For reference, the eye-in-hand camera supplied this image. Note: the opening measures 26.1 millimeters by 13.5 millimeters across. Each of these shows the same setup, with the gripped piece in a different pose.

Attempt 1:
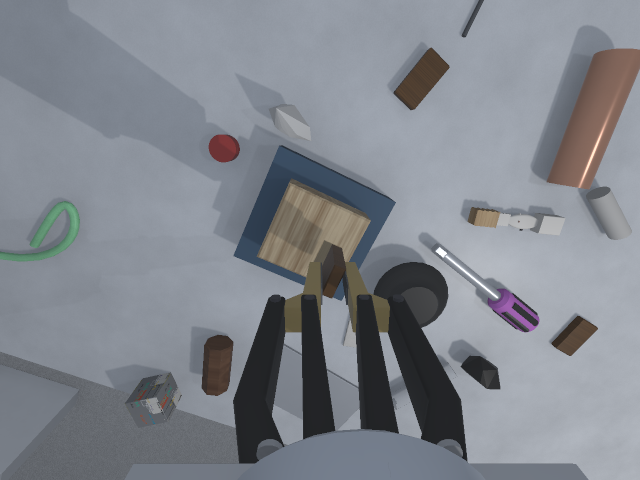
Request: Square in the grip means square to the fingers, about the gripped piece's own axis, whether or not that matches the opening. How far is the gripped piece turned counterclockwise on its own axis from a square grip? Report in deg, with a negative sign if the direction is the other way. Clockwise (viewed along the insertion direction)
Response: -23.1

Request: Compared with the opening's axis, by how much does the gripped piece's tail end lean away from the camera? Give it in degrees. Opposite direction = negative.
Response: -0.8

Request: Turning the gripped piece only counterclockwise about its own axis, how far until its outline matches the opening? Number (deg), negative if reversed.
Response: -2.3

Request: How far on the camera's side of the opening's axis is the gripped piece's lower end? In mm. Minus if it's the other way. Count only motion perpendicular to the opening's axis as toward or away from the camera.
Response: 6

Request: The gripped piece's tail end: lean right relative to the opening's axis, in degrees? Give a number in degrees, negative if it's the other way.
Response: -1.3

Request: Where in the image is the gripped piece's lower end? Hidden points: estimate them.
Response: [331, 258]

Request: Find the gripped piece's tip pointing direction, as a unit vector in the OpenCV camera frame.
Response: [0.00, -0.30, 0.95]

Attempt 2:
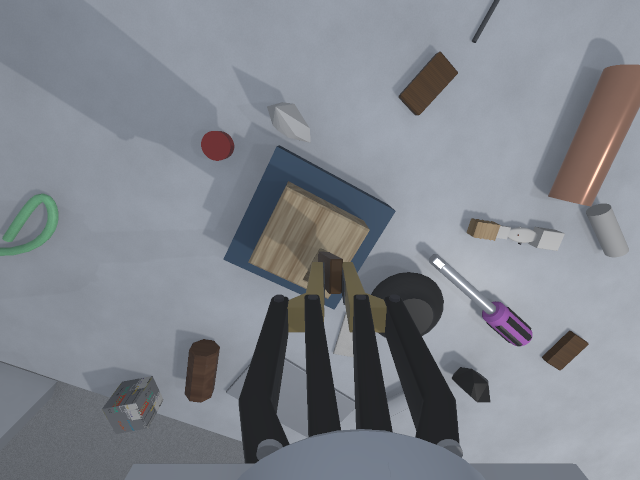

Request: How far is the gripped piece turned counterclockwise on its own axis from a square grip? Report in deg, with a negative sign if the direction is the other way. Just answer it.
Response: -1.8

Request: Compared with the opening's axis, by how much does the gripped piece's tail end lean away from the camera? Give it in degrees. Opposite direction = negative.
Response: -13.6

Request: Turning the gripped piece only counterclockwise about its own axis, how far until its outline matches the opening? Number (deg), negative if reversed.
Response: -24.7

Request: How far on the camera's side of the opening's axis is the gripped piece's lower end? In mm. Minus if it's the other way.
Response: 3

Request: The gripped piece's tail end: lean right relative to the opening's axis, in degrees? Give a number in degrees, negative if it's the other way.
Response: 10.1

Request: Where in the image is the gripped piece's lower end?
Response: [322, 266]

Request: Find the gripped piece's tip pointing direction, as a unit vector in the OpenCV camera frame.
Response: [-0.19, -0.07, 0.98]

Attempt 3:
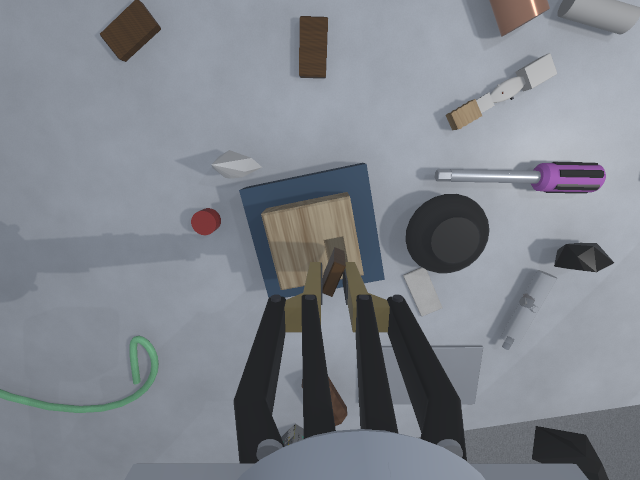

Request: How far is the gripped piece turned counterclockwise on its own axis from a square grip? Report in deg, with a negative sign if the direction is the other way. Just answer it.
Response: -21.7

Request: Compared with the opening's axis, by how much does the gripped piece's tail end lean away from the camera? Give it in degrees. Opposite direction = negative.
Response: -4.8

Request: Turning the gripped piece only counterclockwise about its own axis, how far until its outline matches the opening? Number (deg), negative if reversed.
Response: 33.1

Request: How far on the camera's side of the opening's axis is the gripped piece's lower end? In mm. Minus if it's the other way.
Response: 0

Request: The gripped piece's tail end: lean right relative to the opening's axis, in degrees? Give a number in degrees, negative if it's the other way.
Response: -2.0

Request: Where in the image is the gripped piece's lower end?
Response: [333, 261]

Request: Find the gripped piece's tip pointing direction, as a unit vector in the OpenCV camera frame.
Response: [0.06, -0.20, 0.98]
